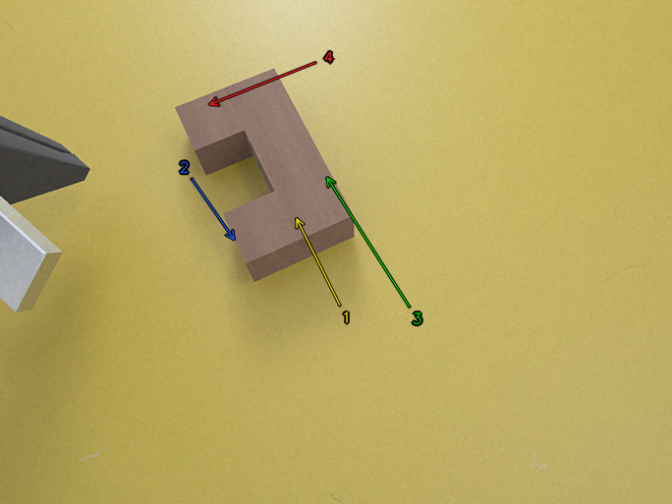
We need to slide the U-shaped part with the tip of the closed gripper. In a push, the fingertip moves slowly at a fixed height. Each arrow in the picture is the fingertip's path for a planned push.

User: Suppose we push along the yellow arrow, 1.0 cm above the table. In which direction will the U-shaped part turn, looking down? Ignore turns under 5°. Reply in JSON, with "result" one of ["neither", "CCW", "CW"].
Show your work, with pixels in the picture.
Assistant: The push goes from (339, 305) to (296, 219).
In the picture, it goes mostly up.
The center of mass is at (270, 169).
The push's line passes through the center of mass.
Pushing up, through the center of mass, slides it with almost no turn.
Answer: {"result": "neither"}
